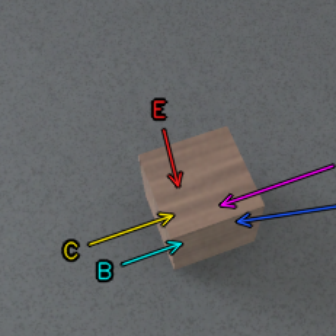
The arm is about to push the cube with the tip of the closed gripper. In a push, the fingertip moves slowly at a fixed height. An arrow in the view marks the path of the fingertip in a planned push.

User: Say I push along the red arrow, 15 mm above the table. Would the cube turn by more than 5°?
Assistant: Yes
